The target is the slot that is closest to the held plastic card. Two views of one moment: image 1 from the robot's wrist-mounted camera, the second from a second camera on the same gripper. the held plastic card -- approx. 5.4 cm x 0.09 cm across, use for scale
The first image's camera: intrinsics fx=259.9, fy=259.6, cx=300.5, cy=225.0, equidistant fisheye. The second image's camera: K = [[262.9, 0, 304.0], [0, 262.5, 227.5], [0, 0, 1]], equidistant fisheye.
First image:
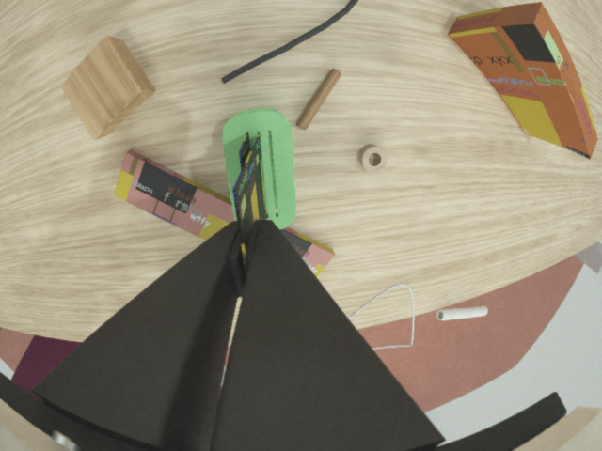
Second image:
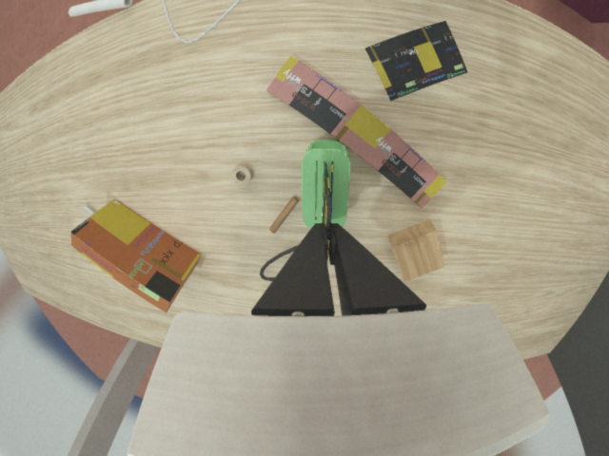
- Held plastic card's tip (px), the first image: (262, 180)
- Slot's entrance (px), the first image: (262, 176)
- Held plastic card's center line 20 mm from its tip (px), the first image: (260, 193)
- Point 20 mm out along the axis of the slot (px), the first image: (263, 188)
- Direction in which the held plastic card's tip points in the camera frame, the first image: [-0.08, -0.48, 0.87]
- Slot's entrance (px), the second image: (323, 191)
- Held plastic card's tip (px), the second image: (324, 191)
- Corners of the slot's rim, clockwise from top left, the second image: (323, 161), (325, 161), (323, 219), (321, 219)
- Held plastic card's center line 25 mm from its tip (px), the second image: (325, 203)
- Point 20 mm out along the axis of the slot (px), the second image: (322, 201)
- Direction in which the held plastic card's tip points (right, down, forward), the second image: [0.04, -0.51, 0.86]
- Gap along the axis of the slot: 2.3 mm
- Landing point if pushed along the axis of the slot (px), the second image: (324, 190)
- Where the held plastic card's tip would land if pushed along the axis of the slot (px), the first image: (262, 179)

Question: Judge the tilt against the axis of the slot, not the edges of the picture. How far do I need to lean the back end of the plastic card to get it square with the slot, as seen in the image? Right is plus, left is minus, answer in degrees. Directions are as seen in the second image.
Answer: -4°
